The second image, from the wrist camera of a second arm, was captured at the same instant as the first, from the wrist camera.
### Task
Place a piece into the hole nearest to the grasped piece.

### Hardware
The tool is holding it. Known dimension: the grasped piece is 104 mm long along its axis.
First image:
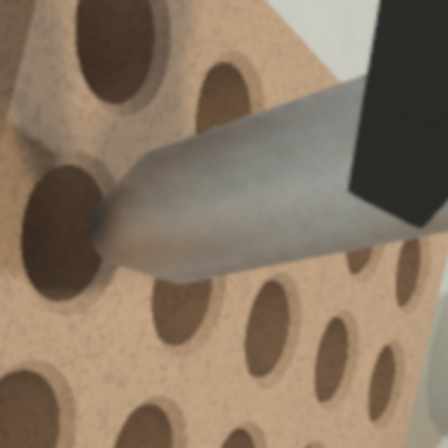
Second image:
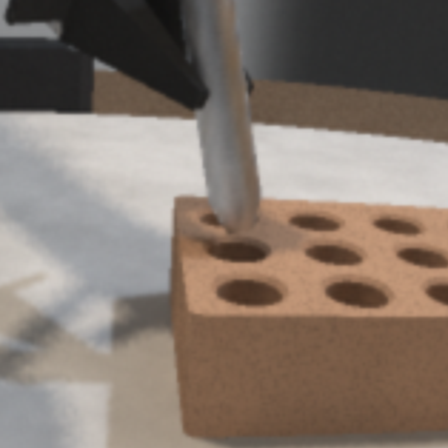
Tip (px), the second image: [239, 230]
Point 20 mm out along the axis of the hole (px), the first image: [180, 244]
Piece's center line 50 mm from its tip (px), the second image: [220, 98]

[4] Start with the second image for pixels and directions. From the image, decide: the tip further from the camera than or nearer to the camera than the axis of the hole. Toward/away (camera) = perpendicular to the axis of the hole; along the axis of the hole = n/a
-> Further

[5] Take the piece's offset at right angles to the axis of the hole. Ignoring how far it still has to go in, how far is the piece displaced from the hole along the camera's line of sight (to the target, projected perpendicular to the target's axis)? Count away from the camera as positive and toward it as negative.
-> +1 mm
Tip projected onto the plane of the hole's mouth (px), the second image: [238, 247]

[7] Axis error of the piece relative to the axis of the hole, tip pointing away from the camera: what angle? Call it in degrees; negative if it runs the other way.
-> -11

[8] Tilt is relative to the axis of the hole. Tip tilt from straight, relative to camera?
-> 11° toward the camera.
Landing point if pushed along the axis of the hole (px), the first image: [79, 229]
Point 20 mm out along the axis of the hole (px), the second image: [241, 198]
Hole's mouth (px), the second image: [237, 248]
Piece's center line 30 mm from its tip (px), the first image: [277, 187]
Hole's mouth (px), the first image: [75, 234]
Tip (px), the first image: [113, 232]

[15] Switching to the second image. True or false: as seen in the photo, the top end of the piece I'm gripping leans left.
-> True

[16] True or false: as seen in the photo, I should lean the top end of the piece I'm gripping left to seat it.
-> False
